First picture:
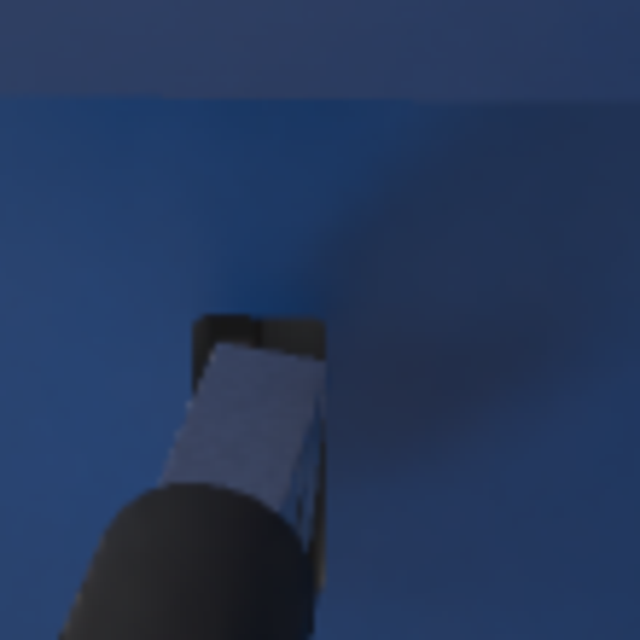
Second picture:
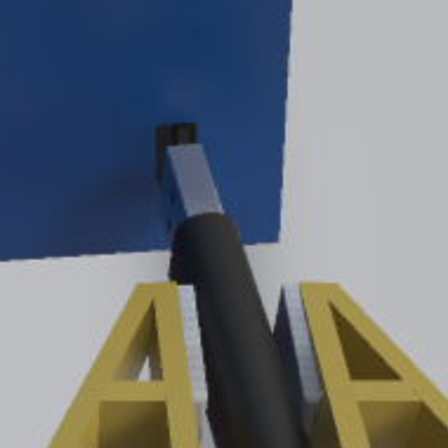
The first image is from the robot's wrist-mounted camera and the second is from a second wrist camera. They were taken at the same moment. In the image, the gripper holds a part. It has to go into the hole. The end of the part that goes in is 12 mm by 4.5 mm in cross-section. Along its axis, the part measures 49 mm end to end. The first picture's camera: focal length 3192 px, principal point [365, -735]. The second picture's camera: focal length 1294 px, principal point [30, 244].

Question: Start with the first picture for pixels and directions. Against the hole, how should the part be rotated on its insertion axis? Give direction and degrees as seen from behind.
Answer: Anticlockwise 5°
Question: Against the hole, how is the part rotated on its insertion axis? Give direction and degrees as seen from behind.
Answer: Clockwise 5°
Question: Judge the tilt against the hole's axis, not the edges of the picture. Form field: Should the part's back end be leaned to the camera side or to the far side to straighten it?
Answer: The back end should be leaned 8° to the far side.
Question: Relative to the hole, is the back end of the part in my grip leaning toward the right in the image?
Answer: No
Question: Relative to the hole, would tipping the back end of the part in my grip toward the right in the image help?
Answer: Yes
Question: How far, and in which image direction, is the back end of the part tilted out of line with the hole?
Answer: 8° to the left
